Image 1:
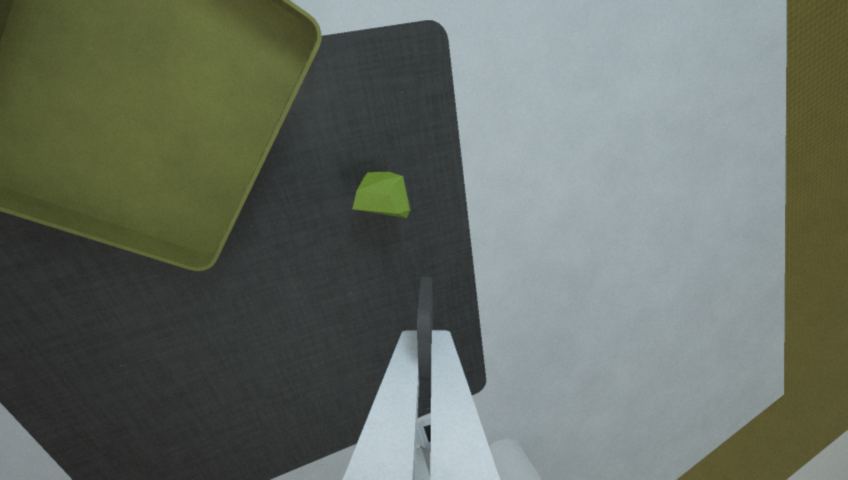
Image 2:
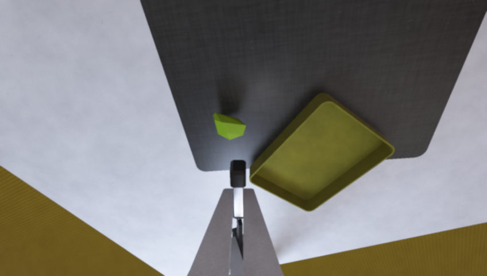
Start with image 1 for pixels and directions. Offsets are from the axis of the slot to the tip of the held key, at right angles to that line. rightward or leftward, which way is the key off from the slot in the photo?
leftward
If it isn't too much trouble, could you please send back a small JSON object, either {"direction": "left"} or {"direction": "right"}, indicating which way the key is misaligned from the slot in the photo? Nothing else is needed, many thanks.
{"direction": "left"}
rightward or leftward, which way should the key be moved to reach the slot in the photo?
rightward
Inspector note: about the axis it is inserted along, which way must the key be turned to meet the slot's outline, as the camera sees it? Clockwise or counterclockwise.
counterclockwise
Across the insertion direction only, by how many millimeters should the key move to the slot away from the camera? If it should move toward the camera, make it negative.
-2.9 mm
